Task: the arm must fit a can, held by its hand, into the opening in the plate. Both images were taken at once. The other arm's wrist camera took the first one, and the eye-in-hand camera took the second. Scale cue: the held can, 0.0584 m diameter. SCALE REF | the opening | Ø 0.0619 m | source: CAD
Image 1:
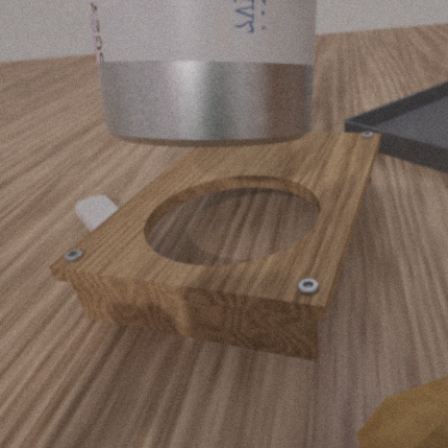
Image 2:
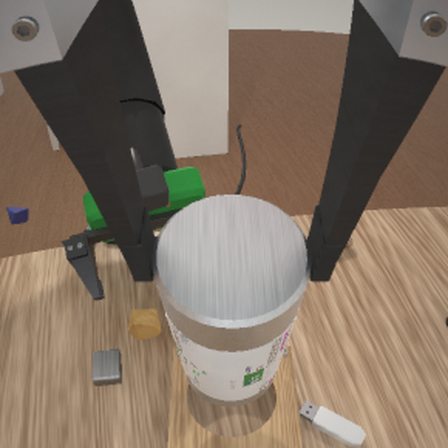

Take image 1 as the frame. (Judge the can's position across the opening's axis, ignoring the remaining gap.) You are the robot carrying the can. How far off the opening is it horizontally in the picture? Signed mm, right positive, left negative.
-1.8 mm
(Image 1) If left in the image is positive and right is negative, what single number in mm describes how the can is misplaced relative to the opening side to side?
+1.8 mm
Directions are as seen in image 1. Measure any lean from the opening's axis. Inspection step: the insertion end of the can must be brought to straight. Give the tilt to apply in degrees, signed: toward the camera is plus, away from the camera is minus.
-11°
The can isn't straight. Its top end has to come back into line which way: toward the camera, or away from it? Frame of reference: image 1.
toward
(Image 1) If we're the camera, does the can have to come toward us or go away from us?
away from us
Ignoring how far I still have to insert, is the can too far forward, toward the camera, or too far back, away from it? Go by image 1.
It's too far forward.
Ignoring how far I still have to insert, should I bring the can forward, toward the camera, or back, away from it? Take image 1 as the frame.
I should bring it back.
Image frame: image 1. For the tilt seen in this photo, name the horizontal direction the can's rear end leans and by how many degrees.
Right, 8°
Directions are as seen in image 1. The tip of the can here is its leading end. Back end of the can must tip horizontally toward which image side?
Left
